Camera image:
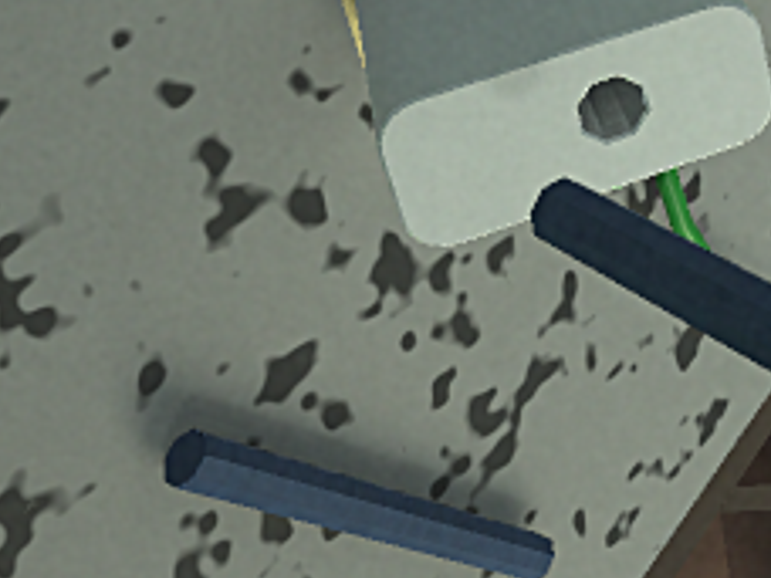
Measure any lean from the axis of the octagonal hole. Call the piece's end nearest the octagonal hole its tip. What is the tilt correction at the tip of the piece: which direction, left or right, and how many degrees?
Right, 25.5°

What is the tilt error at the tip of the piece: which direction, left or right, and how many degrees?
Left, 25.5°

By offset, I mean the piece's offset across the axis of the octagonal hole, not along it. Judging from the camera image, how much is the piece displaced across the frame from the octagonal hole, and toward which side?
10 mm toward the left

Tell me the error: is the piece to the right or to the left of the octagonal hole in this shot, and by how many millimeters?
To the left, 10 millimeters
